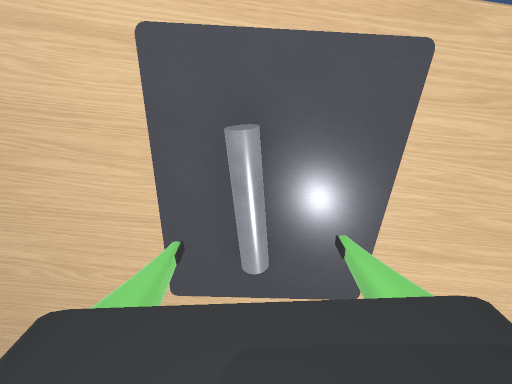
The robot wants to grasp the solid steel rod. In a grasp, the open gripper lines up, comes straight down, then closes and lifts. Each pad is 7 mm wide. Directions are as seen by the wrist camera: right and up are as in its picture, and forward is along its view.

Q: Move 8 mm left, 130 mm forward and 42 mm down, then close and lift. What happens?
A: It swings in the fingers, since they grip too far from its center of mass.

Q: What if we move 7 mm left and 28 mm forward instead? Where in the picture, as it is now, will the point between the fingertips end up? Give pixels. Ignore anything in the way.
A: (249, 234)

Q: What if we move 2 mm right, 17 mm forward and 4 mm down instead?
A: (262, 242)

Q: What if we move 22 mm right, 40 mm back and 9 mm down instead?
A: (307, 281)

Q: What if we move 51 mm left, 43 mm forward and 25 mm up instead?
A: (197, 200)

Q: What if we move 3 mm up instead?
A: (259, 238)

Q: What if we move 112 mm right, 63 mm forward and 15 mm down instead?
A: (383, 244)

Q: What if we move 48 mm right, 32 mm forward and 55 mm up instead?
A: (320, 162)

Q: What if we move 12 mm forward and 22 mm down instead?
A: (259, 271)
